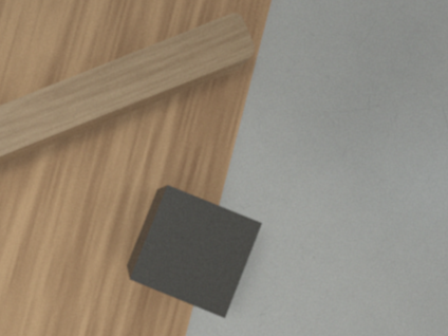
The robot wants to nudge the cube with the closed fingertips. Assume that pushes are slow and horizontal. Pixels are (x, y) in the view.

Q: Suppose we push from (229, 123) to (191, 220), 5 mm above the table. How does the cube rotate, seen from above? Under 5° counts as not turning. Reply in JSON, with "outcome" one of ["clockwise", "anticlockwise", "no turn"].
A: {"outcome": "no turn"}
